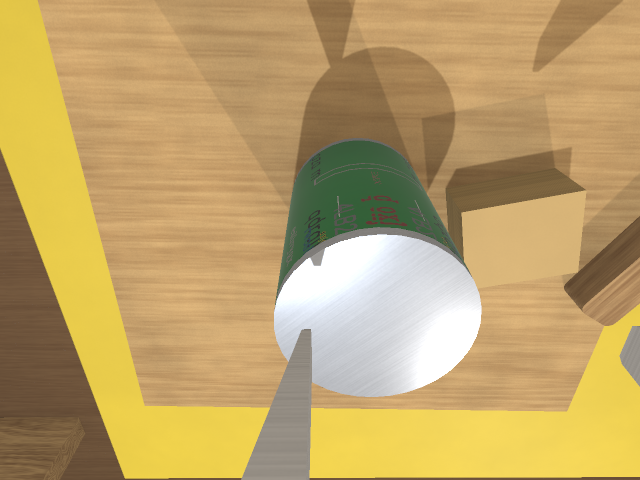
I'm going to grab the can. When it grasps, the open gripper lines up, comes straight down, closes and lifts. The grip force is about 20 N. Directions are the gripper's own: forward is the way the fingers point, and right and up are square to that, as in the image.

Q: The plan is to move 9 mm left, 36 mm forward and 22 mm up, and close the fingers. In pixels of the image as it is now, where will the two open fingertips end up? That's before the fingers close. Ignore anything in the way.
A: (283, 216) and (548, 213)

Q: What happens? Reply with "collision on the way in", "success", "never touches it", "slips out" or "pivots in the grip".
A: slips out

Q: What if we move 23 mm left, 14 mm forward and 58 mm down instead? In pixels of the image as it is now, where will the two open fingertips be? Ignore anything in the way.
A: (255, 436) and (488, 434)

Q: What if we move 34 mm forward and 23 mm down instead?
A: (314, 327) and (547, 324)
